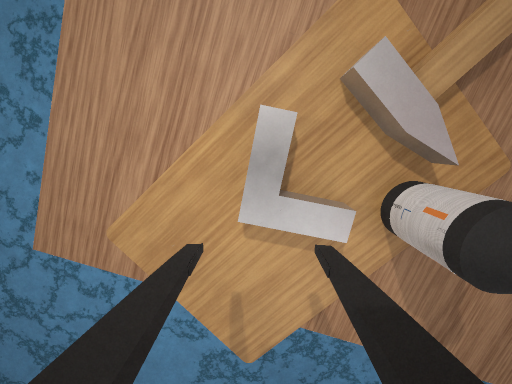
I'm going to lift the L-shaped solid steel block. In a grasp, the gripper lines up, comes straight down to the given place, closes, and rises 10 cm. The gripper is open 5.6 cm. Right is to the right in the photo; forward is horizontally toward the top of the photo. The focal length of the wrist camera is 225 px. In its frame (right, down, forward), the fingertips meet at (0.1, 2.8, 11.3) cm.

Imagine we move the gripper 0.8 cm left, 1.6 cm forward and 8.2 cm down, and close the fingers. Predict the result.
It's held firmly, and lifts cleanly.

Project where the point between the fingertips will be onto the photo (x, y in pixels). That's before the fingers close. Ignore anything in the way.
(249, 187)

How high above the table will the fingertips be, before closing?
0.8 cm
